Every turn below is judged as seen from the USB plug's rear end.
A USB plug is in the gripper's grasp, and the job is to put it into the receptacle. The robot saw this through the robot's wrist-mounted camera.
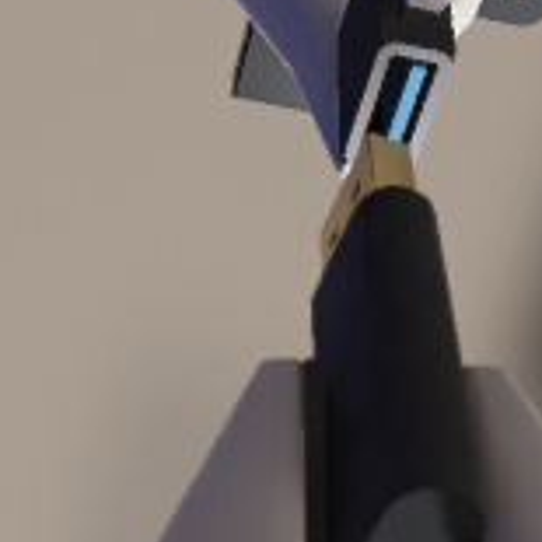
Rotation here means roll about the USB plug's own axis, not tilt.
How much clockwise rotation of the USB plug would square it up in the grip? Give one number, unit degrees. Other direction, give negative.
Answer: -19
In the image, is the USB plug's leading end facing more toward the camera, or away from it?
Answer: Away
